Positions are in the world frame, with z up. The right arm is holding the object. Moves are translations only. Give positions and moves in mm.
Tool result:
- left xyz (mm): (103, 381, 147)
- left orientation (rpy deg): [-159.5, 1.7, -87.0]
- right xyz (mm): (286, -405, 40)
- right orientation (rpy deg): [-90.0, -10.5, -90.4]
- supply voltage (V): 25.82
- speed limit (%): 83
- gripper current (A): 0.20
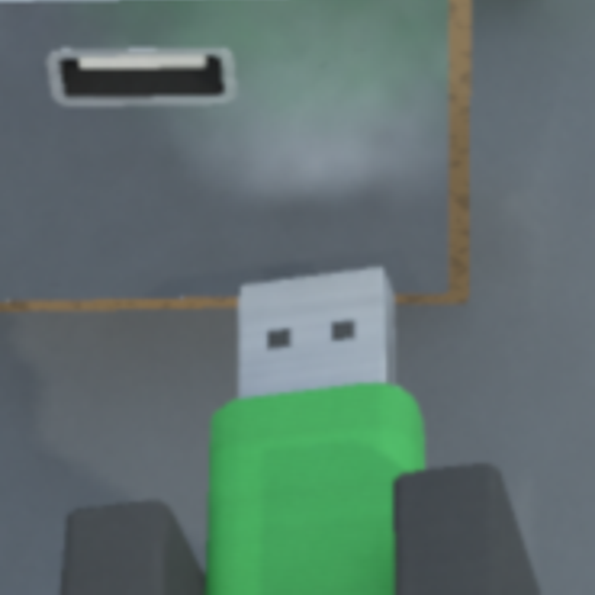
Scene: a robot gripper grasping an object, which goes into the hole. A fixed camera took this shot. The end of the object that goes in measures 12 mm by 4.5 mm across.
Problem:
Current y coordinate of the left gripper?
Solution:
381 mm
